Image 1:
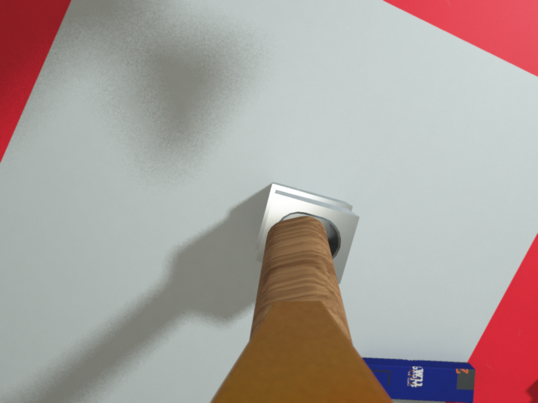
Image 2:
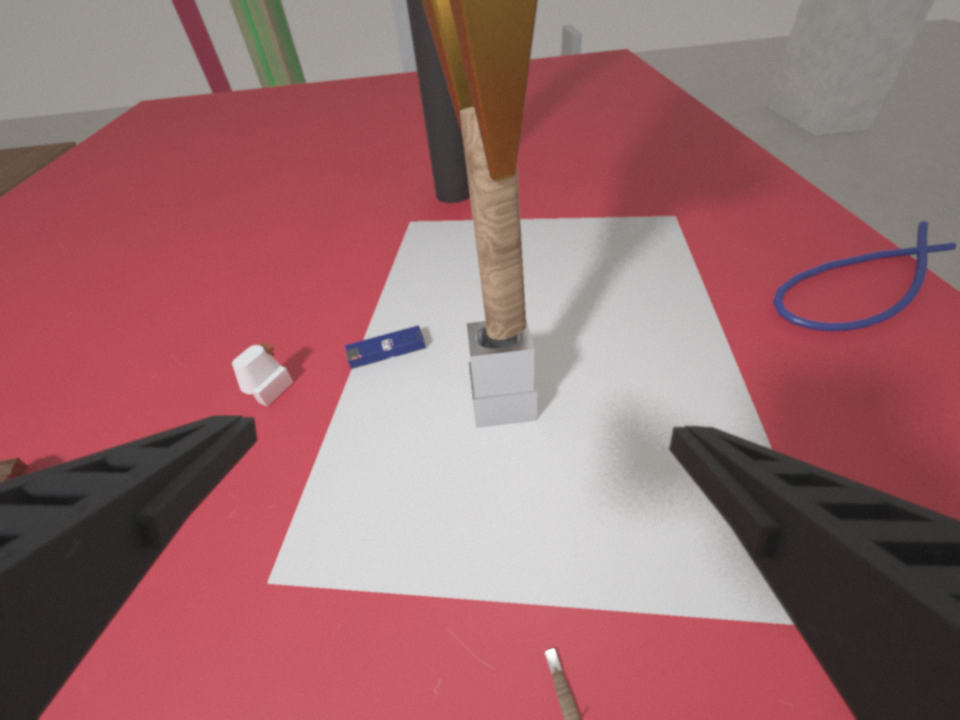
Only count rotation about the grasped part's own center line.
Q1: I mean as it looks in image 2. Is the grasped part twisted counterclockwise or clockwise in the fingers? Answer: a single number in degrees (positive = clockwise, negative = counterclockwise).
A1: -12
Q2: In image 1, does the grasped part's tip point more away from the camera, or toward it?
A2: away
